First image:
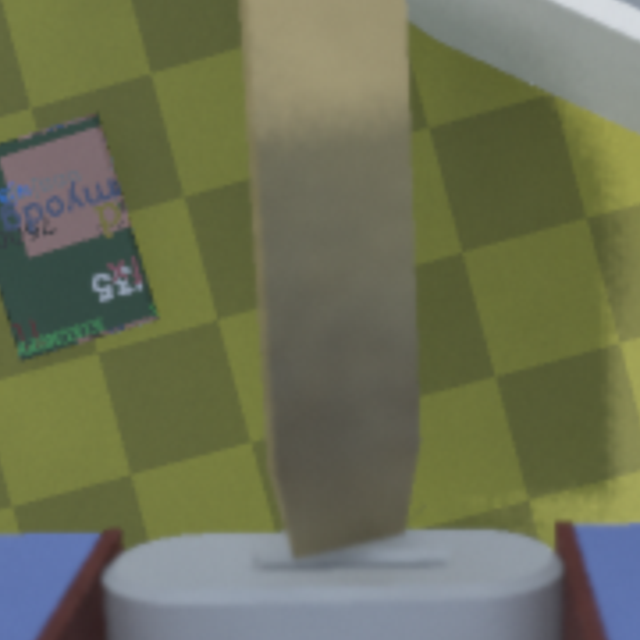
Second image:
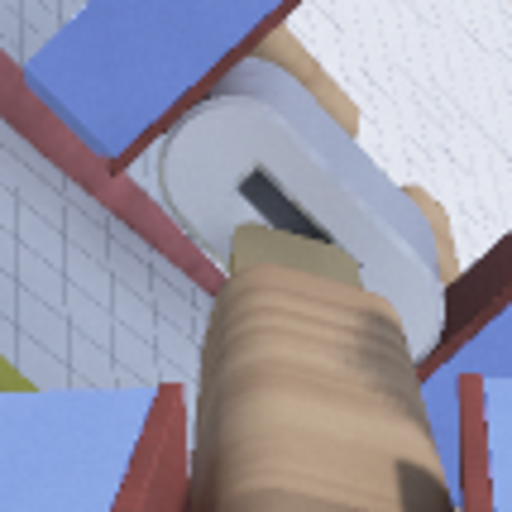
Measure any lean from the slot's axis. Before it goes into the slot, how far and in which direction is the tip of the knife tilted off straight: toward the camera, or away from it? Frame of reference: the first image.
3° away from the camera
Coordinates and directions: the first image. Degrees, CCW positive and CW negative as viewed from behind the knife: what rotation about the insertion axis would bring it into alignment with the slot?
-30°
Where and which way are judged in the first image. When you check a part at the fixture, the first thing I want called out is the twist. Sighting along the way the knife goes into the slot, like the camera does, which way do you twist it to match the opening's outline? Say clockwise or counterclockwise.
clockwise
